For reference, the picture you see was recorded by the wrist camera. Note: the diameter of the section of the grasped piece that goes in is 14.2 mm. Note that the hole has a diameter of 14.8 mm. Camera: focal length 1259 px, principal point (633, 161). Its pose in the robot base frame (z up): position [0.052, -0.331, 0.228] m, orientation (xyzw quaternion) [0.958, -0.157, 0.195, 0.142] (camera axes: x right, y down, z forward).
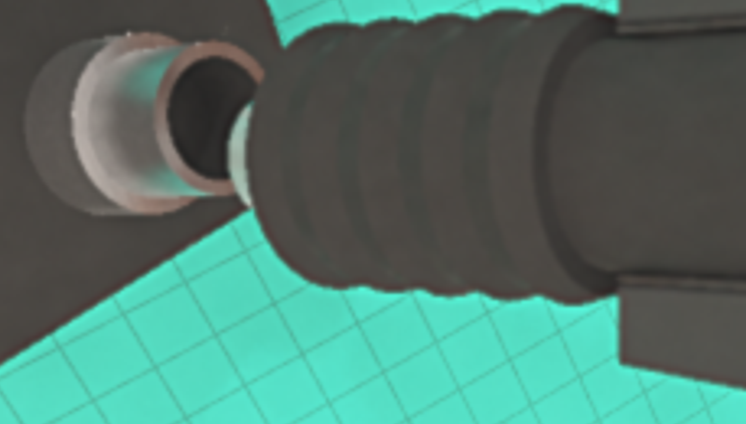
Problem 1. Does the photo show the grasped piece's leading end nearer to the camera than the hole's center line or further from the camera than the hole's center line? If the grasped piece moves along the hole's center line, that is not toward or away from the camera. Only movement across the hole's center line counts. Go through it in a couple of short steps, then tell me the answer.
Leading end at (276, 155), hole at (219, 118)
Gap along the axis ≈ 11.9 mm
Pushed straight in, it lands at (205, 159)
Its miss has a component of 17.2 px nearer to the camera
Scale that way ≈ 6.91 px/mm
Offset = 17.2 / 6.91 = 2.5 mm
=> Nearer

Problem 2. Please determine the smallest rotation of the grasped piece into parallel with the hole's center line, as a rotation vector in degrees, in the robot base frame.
[-2, 0, 1]

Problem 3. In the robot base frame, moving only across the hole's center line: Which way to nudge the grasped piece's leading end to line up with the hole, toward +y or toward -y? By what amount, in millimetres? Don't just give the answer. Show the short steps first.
Move toward the bottom of the picture ≈ -4.7 mm, along [-0.29, -0.94, 0.20]
Move further from the camera ≈ 2.5 mm, along [0.76, -0.35, -0.54]
y: -4.7 × -0.94 + 2.5 × -0.35 = 3.5 mm
=> +y, 3.5 mm

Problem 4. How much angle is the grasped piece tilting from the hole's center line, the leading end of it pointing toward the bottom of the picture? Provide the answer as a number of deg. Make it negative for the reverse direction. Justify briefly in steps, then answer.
Leading end at (276, 155)
50 mm back along its center line: (664, 154)
If it were straight, that would be at (660, 136)
The difference has a component of 18.8 px toward the bottom of the picture
At about 11.0 px/mm, that's 18.8 / 11.0 = 1.7 mm
Its back end leans asin(1.7 / 50) = 2° that way, so its leading end points toward the top of the picture
=> -2

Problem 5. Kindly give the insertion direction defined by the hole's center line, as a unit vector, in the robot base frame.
[-0.58, 0.00, -0.82]

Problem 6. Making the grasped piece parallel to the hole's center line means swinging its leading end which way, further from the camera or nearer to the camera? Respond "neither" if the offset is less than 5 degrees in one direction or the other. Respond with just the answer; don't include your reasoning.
neither

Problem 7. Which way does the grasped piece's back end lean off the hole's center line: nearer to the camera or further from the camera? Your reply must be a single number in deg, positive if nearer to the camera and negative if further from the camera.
-1

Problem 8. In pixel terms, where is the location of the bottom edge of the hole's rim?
(224, 180)

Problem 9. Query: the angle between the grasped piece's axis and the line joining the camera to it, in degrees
43 degrees

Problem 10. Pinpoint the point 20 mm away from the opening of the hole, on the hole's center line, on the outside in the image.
(342, 108)

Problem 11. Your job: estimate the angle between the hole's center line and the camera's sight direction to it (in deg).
40 degrees

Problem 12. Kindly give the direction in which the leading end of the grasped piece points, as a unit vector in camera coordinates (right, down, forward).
[-0.86, 0.00, 0.52]
